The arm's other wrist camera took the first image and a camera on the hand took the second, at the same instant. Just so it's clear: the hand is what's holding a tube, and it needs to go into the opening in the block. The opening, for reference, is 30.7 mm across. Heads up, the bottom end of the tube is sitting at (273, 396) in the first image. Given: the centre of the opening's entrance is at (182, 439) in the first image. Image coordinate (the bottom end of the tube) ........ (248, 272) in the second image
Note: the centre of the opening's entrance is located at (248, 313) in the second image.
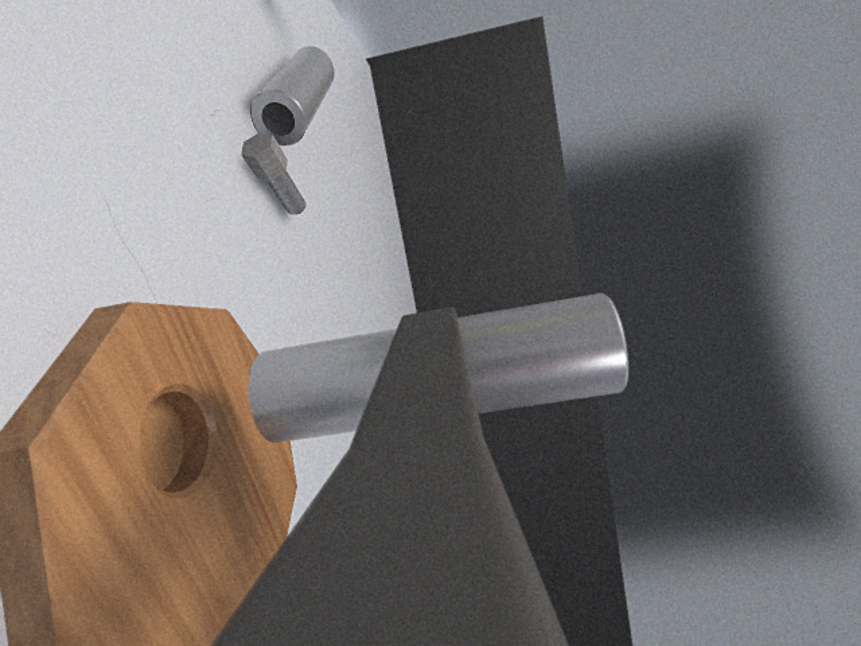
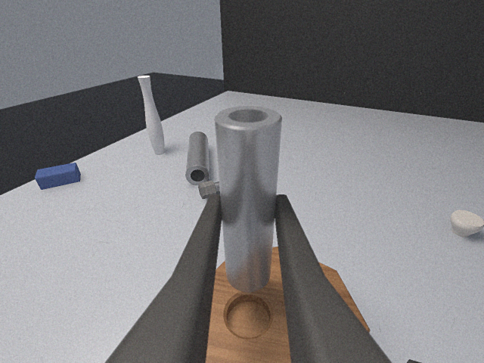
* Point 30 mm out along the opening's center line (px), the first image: (273, 425)
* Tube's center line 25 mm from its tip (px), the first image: (346, 384)
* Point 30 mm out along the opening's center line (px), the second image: (248, 286)
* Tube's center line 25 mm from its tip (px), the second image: (248, 246)
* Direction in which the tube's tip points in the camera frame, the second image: [0.00, 0.83, 0.55]
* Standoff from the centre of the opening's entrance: 25 mm
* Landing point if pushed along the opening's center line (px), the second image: (248, 294)
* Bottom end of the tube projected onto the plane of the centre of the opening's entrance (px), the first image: (202, 407)
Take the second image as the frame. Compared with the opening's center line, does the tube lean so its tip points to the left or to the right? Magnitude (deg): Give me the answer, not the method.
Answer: 0°
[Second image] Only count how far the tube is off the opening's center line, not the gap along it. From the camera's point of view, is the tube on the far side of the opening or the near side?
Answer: The far side
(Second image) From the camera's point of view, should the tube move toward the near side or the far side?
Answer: Toward the near side.
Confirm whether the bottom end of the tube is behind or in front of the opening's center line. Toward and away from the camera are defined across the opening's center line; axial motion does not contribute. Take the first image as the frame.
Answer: Behind
